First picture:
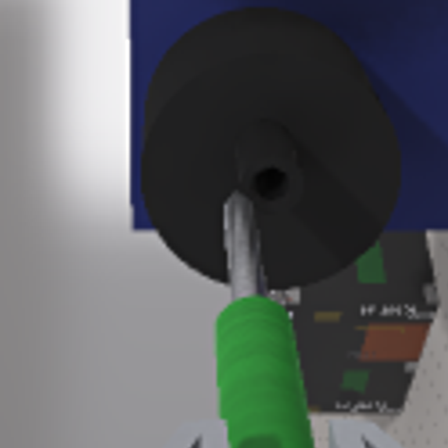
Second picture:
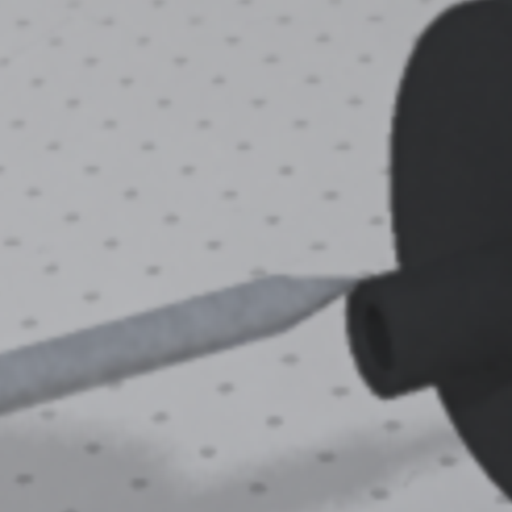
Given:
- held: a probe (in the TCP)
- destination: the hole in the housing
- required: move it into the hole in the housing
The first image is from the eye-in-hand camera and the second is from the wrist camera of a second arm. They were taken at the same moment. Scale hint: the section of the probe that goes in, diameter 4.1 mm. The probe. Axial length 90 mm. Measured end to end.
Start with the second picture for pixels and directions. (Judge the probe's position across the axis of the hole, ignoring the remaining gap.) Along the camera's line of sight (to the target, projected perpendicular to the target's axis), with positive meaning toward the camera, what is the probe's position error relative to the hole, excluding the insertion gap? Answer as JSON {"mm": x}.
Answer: {"mm": 2.6}

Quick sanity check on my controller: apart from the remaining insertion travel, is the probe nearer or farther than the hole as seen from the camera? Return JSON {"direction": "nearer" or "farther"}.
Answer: {"direction": "nearer"}

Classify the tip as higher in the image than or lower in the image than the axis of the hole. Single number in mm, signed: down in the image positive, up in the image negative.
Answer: -4.2

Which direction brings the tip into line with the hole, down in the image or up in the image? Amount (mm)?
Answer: 4.2 mm down
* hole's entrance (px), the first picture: (272, 186)
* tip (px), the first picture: (236, 191)
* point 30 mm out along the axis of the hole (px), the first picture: (296, 300)
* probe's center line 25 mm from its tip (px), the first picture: (247, 284)
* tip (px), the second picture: (356, 281)
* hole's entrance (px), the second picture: (372, 340)
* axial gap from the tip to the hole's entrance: 1.1 mm
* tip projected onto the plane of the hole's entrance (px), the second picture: (371, 276)
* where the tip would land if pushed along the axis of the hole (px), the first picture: (235, 187)
